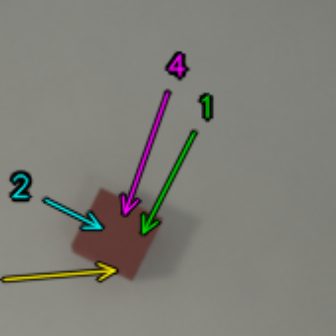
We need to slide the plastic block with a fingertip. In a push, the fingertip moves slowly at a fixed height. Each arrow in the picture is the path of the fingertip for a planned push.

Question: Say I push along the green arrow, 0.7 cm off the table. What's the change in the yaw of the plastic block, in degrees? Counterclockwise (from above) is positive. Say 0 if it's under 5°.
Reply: -33

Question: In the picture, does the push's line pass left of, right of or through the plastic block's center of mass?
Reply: Right of it

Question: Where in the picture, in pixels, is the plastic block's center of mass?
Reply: (116, 235)

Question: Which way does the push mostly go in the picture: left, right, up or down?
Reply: down

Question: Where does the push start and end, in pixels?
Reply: From (194, 132) to (143, 232)
